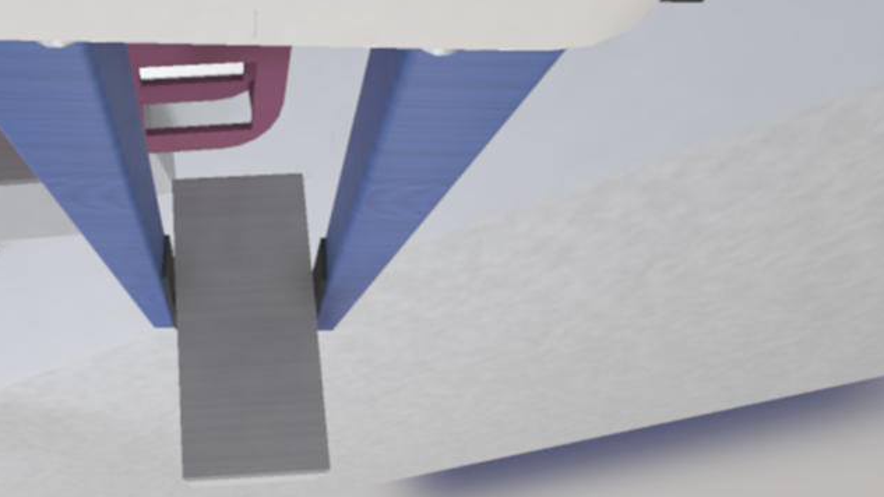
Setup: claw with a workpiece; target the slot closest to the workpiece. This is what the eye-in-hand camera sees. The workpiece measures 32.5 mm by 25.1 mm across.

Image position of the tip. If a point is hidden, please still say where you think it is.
[237, 198]

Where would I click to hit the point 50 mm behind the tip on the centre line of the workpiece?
[249, 382]

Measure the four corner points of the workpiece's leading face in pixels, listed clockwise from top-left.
[175, 178], [299, 172], [291, 216], [182, 221]

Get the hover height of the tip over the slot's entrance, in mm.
40.3 mm

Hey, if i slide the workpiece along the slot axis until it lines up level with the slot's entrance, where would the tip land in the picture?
[220, 85]

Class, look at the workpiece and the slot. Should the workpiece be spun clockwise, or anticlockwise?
clockwise

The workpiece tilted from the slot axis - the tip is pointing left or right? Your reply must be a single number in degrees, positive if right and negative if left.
4

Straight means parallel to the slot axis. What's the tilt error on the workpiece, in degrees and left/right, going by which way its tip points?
4° right

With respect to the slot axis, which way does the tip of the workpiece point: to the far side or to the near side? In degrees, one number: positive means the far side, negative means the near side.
-8

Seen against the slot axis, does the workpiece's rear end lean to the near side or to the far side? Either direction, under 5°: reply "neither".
Far side

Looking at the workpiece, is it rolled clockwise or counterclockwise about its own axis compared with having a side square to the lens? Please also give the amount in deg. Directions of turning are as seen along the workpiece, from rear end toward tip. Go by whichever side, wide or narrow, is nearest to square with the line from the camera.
Clockwise, 2°

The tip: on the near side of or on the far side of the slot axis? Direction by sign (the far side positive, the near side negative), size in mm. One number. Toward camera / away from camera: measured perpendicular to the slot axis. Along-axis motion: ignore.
-4.6
